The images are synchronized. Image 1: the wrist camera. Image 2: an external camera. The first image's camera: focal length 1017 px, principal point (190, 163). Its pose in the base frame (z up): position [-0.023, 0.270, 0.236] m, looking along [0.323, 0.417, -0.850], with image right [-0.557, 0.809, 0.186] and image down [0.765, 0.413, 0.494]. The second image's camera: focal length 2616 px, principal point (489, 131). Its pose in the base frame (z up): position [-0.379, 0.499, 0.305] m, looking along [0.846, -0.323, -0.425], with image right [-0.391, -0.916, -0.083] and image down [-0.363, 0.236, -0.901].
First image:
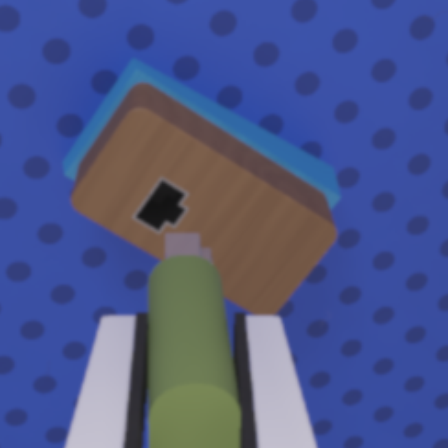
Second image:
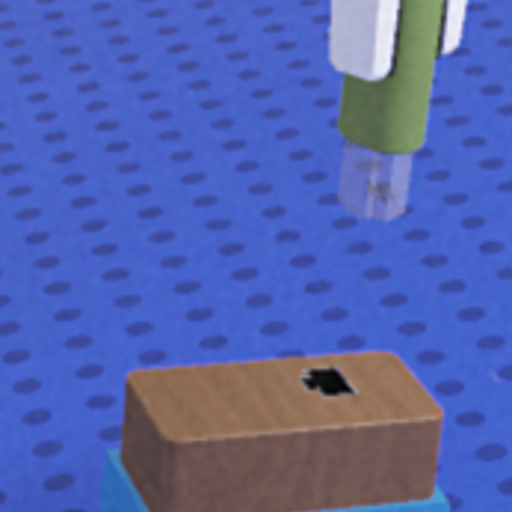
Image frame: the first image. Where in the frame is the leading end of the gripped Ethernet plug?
(182, 259)
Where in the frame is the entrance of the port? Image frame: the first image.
(160, 205)
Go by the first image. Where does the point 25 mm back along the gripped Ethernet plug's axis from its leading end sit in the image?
(186, 323)
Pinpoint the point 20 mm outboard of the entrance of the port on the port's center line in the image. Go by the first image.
(158, 245)
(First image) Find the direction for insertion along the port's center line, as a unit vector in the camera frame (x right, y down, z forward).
[-0.01, -0.39, 0.92]
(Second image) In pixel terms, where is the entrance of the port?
(330, 382)
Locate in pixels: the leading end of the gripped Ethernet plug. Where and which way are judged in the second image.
(370, 208)
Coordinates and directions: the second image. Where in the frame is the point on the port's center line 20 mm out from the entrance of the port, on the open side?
(339, 292)
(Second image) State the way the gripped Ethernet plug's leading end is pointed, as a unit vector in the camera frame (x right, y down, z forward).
[-0.14, 0.91, 0.39]
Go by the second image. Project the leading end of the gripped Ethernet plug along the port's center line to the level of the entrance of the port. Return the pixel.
(349, 404)
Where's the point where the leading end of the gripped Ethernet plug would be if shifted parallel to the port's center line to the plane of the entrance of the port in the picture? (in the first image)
(182, 172)
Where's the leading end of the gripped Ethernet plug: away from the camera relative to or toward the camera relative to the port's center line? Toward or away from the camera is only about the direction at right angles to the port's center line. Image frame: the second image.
Toward
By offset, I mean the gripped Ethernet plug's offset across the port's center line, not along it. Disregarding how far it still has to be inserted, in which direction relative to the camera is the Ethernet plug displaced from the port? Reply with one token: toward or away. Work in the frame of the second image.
toward
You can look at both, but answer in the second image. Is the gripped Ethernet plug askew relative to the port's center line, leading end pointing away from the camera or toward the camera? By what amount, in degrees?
Away, 3 deg
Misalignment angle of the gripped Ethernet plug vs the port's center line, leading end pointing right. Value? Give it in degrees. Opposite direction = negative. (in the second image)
-1
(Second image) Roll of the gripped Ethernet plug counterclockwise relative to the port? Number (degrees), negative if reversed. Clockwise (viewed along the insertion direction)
34
